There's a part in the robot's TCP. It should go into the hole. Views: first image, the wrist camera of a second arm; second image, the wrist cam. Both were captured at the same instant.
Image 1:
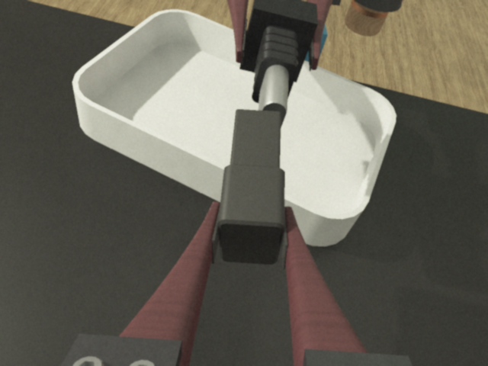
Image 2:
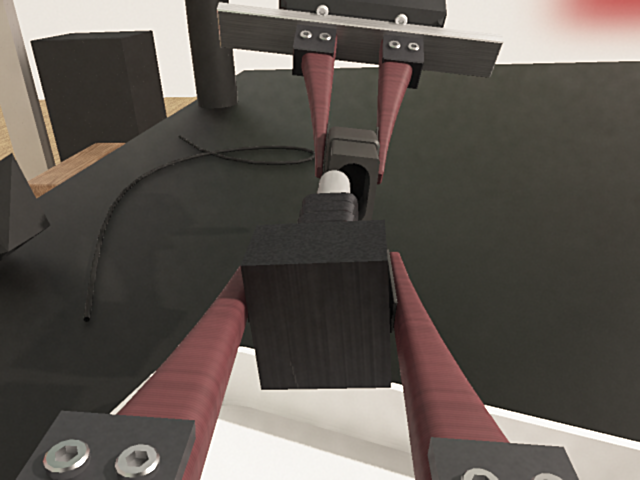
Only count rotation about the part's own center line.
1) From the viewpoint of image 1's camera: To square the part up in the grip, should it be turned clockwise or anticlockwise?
Anticlockwise
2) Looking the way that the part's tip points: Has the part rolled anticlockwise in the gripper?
Yes
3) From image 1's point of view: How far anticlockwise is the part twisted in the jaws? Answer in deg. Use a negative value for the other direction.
-8.0
